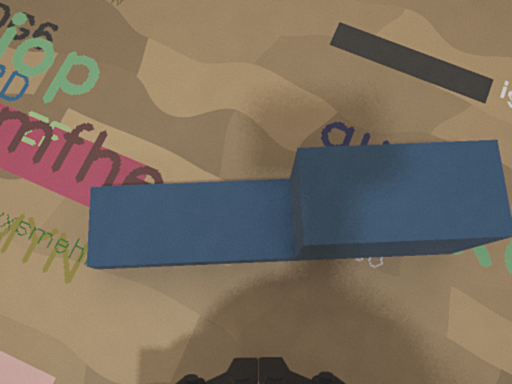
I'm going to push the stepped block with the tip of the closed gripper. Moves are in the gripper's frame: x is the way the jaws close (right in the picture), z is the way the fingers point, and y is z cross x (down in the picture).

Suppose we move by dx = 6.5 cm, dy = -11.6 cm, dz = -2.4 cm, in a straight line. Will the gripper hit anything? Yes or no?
Yes
